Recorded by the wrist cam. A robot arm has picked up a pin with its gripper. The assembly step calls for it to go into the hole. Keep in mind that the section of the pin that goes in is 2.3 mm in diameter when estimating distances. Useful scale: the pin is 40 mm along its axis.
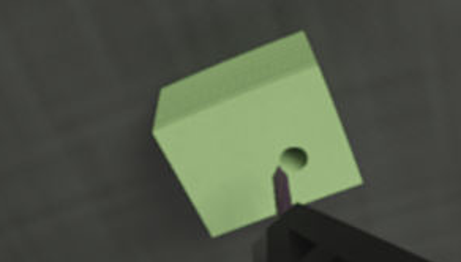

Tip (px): x=278, y=166
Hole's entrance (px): x=293, y=159
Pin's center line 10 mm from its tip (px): x=283, y=202
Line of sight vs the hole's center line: 29°
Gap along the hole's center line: 7.0 mm
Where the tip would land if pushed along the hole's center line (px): x=274, y=144

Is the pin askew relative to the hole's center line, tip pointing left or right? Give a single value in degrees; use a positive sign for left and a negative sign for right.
-1

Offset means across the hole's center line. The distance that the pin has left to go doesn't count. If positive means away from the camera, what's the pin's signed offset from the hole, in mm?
-3.2 mm

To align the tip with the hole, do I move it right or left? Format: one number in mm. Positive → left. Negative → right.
-2.5
